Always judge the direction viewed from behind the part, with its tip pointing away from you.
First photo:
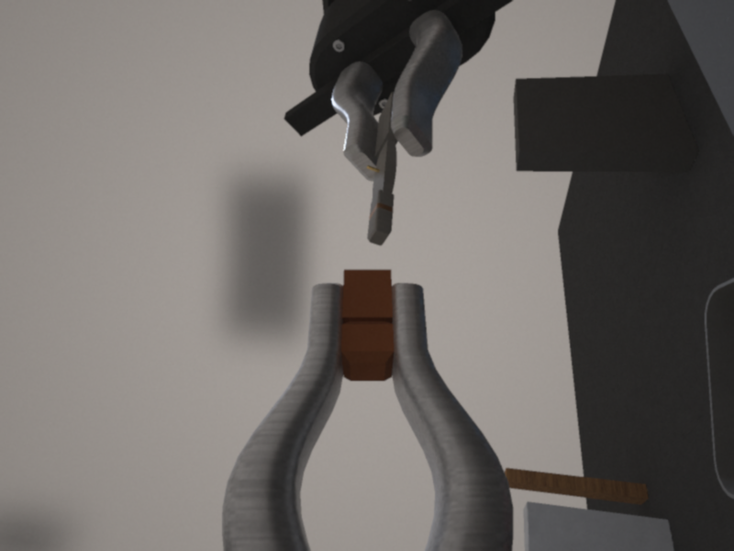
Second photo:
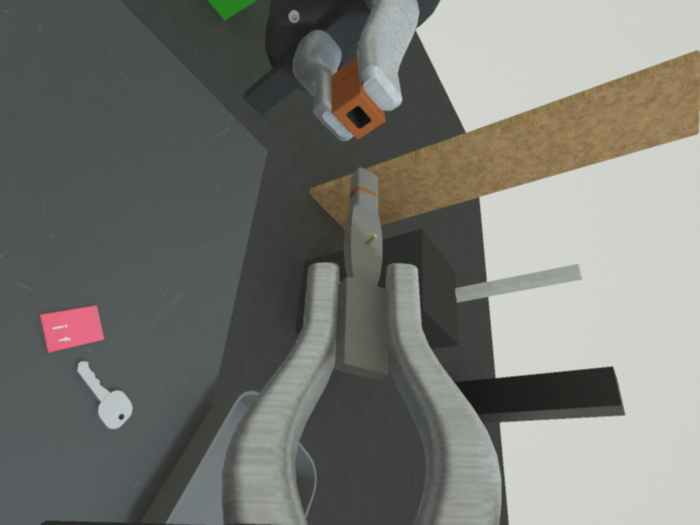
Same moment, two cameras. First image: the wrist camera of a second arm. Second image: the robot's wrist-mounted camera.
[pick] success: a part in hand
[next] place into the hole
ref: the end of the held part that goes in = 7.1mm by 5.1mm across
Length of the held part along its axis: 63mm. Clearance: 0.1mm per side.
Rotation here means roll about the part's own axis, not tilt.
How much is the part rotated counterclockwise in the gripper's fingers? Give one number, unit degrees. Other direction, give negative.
-31
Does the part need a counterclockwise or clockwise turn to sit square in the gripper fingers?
counterclockwise
